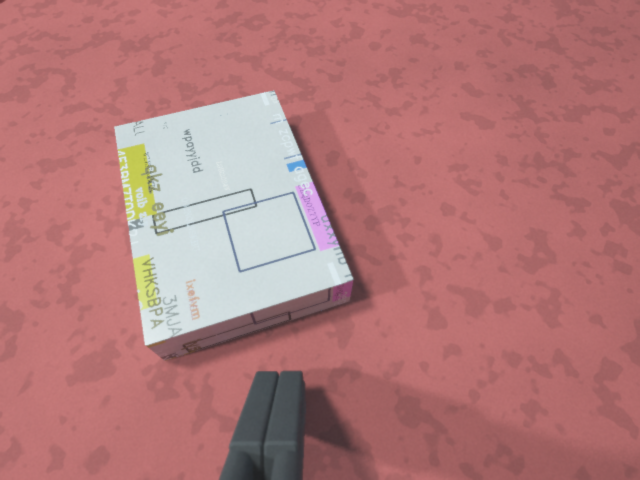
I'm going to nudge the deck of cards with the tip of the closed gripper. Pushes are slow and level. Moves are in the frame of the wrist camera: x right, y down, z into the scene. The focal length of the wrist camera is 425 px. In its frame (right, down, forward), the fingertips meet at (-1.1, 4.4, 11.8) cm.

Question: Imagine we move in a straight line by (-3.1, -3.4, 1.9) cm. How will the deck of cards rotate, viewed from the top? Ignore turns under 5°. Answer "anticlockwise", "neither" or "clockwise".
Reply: clockwise

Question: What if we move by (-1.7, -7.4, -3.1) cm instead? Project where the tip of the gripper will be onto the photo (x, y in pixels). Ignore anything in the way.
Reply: (181, 93)
